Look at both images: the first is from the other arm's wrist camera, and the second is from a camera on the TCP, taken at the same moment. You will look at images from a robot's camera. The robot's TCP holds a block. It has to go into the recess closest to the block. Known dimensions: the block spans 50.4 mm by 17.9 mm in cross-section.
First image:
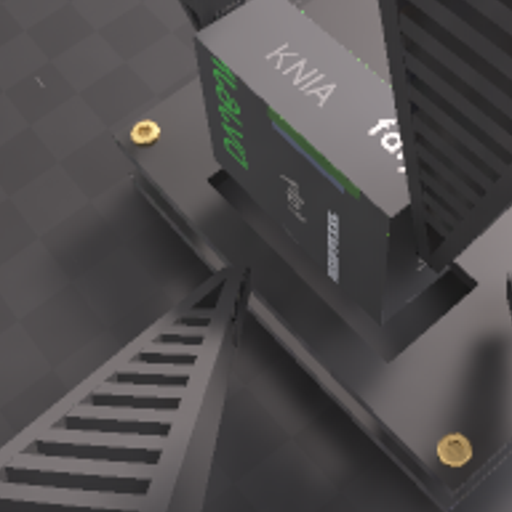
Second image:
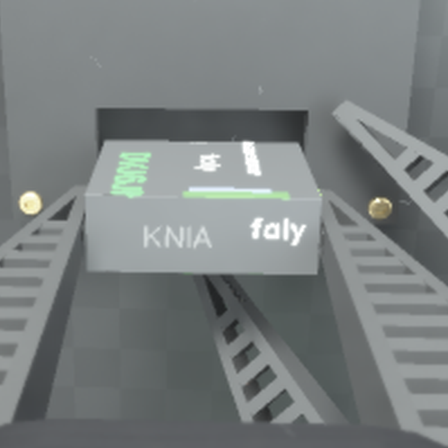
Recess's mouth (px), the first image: [337, 230]
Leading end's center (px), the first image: [327, 213]
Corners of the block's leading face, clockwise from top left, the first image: [214, 159], [281, 114], [448, 270], [380, 326]
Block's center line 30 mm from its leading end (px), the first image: [325, 120]
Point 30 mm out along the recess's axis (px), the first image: [330, 150]
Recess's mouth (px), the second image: [201, 152]
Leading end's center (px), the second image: [201, 173]
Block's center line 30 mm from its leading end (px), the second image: [202, 220]
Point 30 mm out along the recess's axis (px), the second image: [201, 199]
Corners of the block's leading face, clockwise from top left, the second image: [105, 140], [298, 142], [295, 206], [106, 204]
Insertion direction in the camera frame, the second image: [0.02, -0.31, 0.95]
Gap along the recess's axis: 9.7 mm
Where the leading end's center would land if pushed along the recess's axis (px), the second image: [201, 159]
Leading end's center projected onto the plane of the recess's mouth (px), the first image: [329, 236]
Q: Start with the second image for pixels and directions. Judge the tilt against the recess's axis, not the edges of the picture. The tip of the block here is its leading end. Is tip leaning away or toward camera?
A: away
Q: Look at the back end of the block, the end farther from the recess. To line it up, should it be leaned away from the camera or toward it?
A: Away
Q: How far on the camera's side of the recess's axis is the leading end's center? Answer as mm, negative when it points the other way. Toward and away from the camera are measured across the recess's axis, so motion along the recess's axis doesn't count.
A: -2.2
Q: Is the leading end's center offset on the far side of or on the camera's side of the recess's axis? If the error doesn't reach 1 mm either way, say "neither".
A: Far side
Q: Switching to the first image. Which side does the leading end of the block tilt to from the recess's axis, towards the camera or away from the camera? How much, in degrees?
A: Towards, 2°
